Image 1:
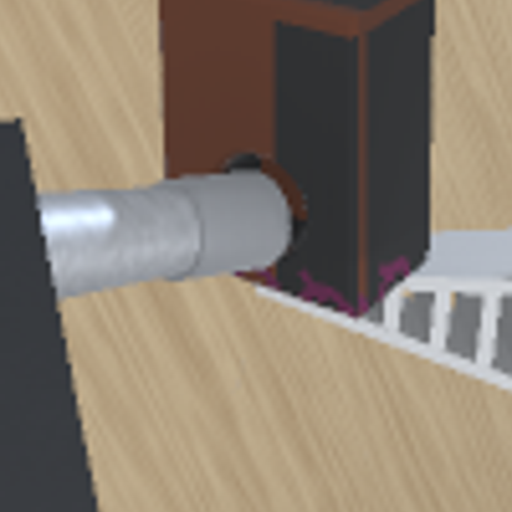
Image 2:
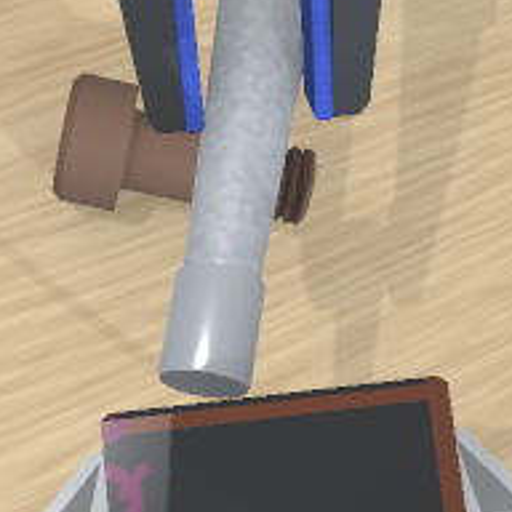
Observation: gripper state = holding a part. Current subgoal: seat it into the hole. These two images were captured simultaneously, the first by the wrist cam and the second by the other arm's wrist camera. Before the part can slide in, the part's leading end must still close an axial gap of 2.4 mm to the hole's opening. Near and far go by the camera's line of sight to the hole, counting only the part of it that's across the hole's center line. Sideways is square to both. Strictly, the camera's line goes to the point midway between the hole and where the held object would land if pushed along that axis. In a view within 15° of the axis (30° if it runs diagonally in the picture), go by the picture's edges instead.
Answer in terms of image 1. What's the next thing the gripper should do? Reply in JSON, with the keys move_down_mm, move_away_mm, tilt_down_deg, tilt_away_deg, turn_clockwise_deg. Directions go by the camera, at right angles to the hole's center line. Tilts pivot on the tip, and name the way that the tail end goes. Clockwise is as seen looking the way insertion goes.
{"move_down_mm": -1.1, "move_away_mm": 1.1, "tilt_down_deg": 20, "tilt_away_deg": 1, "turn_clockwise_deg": 0}
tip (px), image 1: [257, 219]
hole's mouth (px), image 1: [257, 206]
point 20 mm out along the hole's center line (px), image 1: [143, 286]
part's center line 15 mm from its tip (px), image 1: [149, 233]
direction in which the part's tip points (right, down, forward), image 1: [0.77, -0.01, 0.64]
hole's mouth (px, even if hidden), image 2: [206, 406]
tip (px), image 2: [203, 384]
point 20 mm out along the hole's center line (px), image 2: [187, 230]
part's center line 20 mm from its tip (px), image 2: [230, 220]
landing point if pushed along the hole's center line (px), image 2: [205, 406]
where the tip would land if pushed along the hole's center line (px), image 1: [269, 210]
